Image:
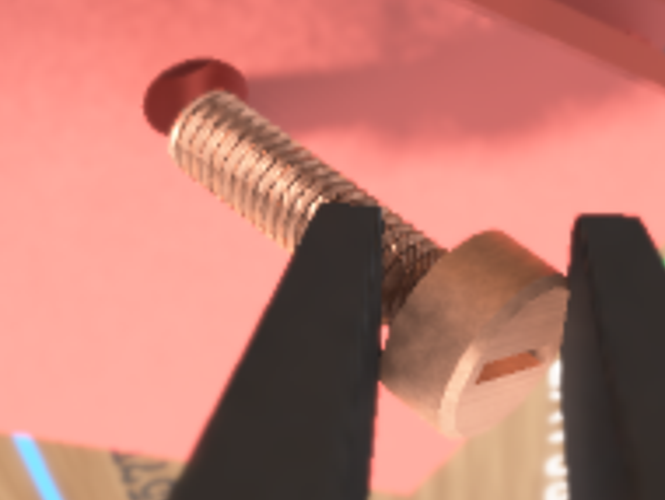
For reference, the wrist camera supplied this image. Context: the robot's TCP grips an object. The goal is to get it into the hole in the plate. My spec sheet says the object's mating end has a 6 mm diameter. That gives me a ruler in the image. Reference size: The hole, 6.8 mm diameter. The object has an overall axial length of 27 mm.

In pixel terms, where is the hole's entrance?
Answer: [195, 99]
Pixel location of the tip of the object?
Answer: [201, 128]
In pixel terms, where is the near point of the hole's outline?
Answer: [182, 61]
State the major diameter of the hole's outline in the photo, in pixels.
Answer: 107
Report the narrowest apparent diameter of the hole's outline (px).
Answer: 79
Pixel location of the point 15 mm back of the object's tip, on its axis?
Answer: [369, 254]
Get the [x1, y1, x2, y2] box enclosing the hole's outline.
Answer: [143, 57, 247, 140]
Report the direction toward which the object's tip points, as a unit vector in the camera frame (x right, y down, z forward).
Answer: [-0.72, -0.56, 0.40]
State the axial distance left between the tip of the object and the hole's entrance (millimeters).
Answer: 1.4
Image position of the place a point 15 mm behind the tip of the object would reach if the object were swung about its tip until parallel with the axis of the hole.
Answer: [261, 302]
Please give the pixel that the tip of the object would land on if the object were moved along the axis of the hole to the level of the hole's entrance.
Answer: [196, 113]
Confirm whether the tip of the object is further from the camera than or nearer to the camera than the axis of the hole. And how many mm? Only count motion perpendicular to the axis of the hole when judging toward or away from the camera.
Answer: 1.1 mm further
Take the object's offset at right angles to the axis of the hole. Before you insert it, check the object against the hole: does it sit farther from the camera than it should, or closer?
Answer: Farther
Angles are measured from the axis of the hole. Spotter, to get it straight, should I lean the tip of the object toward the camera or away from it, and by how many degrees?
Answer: Away from the camera, 5°
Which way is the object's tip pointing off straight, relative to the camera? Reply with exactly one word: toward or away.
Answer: toward
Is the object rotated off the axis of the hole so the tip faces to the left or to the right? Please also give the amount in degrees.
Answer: 28° left
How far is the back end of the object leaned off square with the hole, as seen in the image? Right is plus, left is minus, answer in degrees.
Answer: 28°
